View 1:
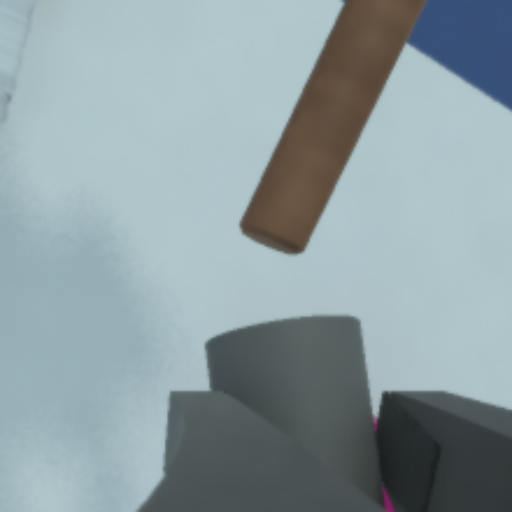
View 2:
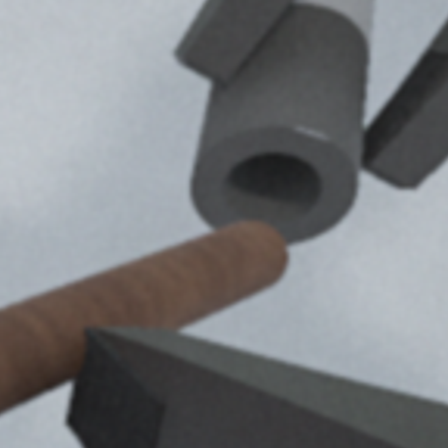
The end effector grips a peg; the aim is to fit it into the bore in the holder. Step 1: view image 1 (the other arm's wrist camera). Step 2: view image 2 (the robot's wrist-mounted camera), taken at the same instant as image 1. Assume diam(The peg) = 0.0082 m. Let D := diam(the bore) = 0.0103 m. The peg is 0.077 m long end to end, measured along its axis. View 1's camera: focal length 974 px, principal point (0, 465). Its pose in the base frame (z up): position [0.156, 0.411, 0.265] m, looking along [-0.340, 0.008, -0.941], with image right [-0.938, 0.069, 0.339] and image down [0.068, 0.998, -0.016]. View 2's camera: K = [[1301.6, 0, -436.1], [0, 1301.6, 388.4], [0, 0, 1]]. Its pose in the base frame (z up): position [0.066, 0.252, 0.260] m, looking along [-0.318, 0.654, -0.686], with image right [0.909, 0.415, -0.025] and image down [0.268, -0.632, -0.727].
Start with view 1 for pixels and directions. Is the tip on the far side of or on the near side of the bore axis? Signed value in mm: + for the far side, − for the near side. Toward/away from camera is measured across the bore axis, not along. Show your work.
View 1: tip at (268, 243), bore at (280, 334)
View 2: tip at (251, 256), bore at (271, 188)
Let g be the gap along the axis, d the offset away from view 1's camera, and s the offset to the right in view 1
s ≈ -0.1 mm
In view 1 it looks 10.8 mm out along the axis: 0.98 g - 0.18 d = 10.8
In view 2 it looks -1.0 mm across the axis (right is positive): -0.74 d - 0.67 s = -1.0
Solving: g = 11.3 mm, d = 1.4 mm
Final answer: 1.4
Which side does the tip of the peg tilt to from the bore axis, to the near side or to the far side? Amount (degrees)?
6 degrees to the far side
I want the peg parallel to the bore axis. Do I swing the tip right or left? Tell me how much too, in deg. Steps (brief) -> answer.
Tip at (268, 243)
20 mm back along its center line: (347, 79)
If it were straight, that would be at (247, 80)
The difference has a component of 98.7 px right
At about 9.1 px/mm, that's 98.7 / 9.1 = 10.8 mm
Its back end leans asin(10.8 / 20) = 33° that way, so its tip points left
Final answer: 33 degrees right
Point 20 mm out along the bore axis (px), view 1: (259, 167)
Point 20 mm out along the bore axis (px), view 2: (254, 302)
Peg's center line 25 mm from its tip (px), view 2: (159, 294)
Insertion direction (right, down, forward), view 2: [0.41, -0.70, 0.59]
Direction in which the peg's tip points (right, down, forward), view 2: [0.71, -0.22, 0.67]
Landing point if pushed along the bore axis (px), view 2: (260, 194)
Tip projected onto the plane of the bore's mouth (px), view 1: (280, 336)
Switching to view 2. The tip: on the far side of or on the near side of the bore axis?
Far side
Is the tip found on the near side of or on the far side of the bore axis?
Far side
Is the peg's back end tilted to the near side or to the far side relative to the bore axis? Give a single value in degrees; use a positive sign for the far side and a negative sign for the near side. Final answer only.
-29
